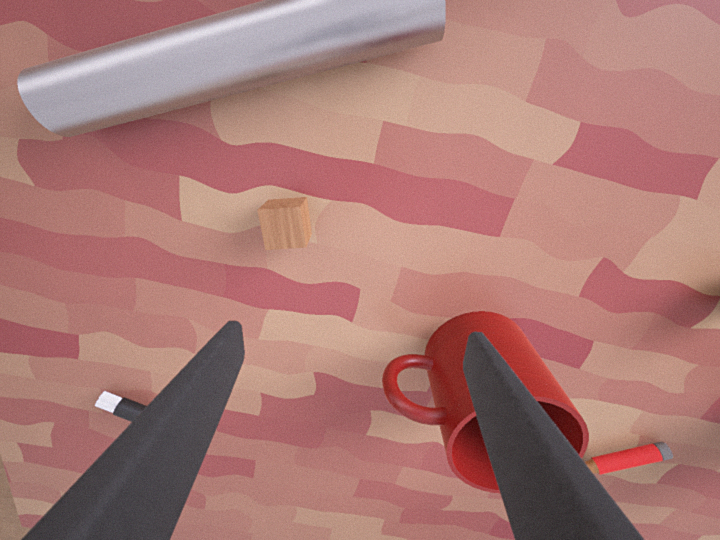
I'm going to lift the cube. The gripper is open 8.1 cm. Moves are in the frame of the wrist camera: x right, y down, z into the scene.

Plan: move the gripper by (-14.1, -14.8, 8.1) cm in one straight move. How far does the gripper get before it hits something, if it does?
About 14.8 cm

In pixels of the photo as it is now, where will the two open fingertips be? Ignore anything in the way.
(50, 62) and (187, 69)
